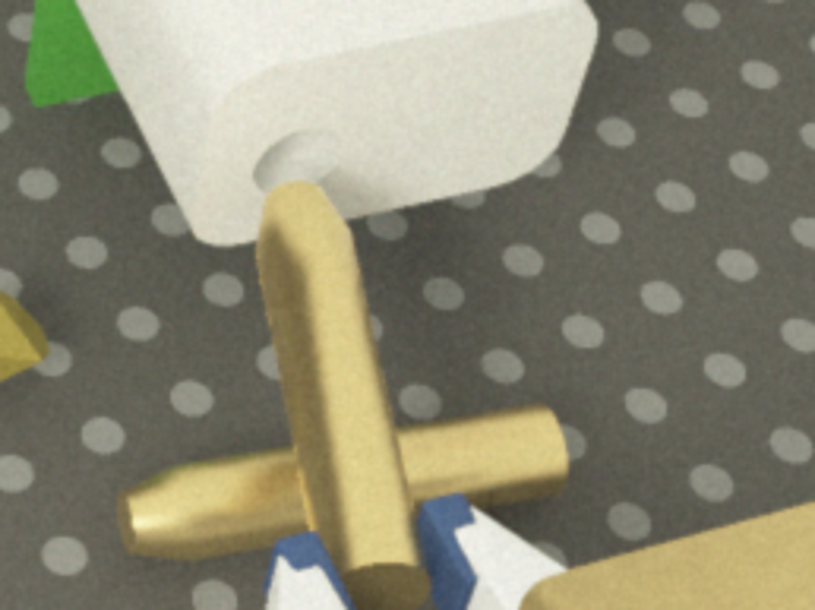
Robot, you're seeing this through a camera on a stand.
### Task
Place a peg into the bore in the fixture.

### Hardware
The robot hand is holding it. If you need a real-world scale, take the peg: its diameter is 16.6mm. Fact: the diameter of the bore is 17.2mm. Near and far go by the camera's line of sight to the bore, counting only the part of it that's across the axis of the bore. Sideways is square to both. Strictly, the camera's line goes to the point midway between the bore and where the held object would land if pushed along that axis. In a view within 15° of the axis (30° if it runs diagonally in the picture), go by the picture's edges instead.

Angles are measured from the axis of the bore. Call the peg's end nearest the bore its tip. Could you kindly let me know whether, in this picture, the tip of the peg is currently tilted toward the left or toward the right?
The tip is tilted toward the right.
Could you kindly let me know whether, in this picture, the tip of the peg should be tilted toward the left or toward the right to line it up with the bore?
The tip should be tilted toward the left.
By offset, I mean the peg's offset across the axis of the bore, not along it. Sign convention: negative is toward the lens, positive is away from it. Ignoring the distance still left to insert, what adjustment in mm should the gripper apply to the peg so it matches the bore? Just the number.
3.2
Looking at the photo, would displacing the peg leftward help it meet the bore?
No
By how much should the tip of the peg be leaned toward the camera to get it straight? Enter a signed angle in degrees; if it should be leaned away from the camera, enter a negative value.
8°
